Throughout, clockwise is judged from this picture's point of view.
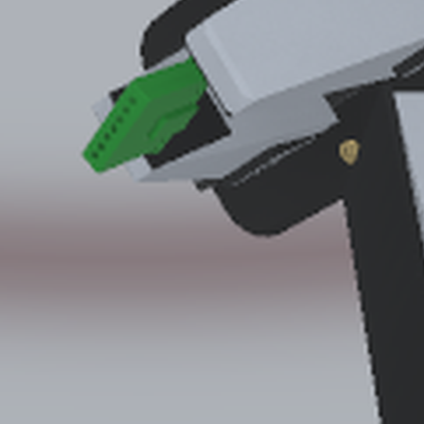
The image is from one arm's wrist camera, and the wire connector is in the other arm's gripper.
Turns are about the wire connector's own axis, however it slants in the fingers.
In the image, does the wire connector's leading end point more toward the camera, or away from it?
toward
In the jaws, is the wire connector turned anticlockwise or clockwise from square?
anticlockwise
